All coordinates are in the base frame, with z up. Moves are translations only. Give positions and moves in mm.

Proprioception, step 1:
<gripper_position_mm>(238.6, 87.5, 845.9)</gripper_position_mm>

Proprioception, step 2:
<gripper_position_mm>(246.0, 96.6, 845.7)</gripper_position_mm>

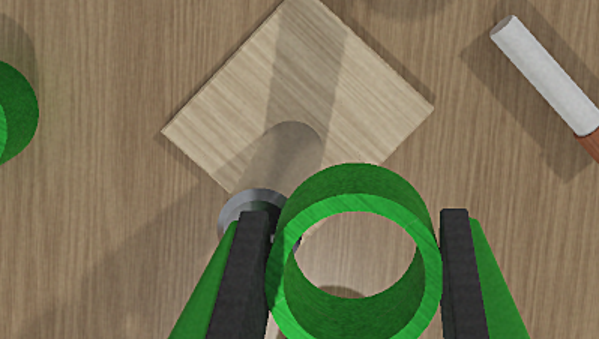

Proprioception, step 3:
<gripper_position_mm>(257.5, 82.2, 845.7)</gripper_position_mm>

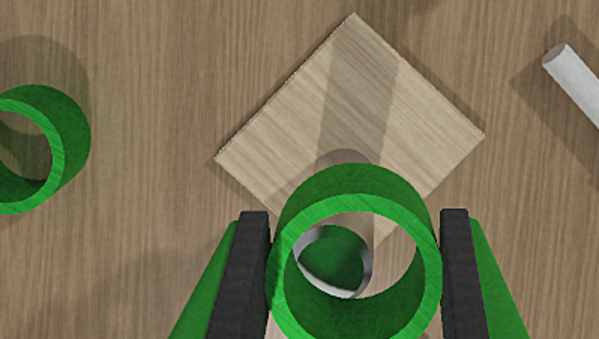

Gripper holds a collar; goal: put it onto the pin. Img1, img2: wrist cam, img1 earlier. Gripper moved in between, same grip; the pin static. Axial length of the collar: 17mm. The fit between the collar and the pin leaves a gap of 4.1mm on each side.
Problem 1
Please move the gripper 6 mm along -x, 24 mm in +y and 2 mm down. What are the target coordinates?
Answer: (251.5, 106.2, 843.7)
